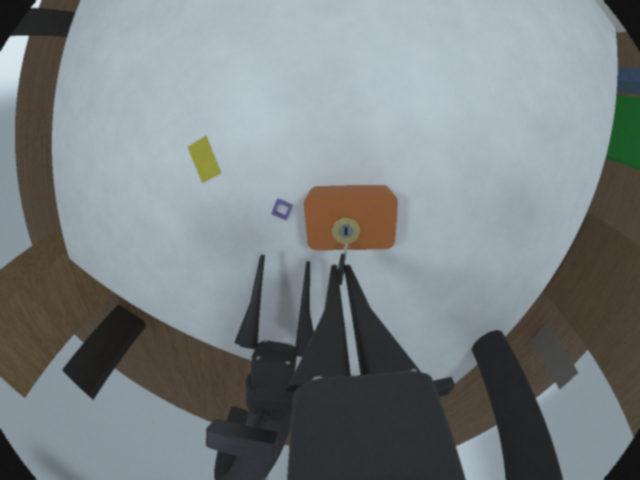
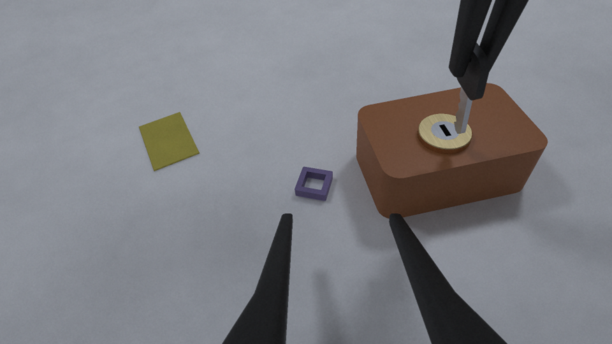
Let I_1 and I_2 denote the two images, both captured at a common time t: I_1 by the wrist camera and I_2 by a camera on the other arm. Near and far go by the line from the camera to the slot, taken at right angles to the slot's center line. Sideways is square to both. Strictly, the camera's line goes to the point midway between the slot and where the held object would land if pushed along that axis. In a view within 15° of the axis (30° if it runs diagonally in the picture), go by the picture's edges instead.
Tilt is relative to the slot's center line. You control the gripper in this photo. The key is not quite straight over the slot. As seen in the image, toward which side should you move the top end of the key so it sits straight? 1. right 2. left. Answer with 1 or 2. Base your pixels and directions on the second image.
1

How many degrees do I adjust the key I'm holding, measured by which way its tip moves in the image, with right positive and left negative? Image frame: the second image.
-4°

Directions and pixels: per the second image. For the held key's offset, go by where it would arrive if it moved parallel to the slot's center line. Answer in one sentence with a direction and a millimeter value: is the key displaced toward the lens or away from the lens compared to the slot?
It is displaced 8.7 mm toward the lens.

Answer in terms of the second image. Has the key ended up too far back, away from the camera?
No

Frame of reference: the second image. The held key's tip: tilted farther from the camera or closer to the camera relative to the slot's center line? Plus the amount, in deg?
6° farther

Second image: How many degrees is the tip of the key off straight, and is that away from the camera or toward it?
6°, away from the camera

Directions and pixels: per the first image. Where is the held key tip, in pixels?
(346, 245)

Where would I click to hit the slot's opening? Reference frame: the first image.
(346, 231)

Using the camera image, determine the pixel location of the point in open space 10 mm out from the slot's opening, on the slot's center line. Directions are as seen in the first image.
(346, 235)

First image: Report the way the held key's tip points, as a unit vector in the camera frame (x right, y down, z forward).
[0.20, -0.48, 0.86]

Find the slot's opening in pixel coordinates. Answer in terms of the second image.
(445, 130)

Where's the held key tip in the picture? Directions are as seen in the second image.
(458, 131)

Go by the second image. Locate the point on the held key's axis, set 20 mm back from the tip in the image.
(464, 101)

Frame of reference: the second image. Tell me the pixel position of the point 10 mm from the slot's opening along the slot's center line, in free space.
(449, 115)

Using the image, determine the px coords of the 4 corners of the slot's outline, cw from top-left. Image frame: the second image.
(438, 125), (444, 124), (451, 135), (446, 136)

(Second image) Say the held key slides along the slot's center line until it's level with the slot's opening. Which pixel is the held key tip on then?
(454, 144)

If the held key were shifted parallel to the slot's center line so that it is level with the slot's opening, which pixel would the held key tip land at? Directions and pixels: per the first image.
(346, 241)

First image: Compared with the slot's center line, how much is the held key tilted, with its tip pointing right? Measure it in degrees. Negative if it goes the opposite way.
6

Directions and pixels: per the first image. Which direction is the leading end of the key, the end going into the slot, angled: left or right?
right
